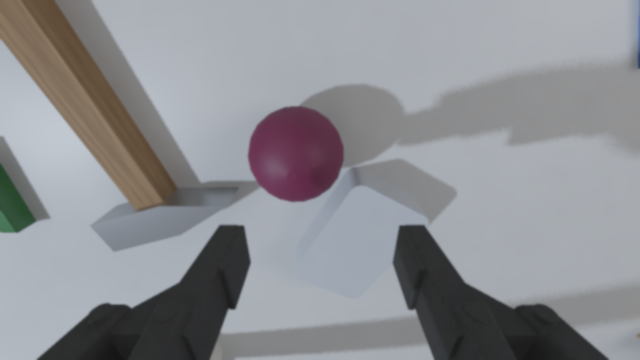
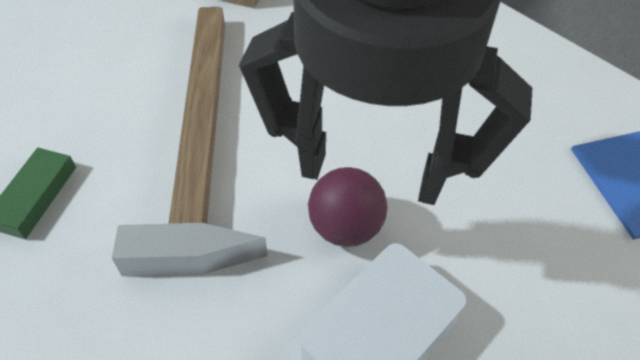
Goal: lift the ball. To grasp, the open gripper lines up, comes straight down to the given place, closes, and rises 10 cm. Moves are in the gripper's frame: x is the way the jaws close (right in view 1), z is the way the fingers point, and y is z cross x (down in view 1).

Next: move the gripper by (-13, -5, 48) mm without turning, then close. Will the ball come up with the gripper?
Yes

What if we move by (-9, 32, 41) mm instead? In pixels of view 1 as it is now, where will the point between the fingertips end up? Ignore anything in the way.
(306, 237)

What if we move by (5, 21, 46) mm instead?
(330, 216)

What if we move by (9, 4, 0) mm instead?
(345, 251)

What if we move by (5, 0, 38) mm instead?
(331, 192)

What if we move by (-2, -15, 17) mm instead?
(315, 188)

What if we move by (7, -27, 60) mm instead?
(334, 129)

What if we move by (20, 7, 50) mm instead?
(357, 192)
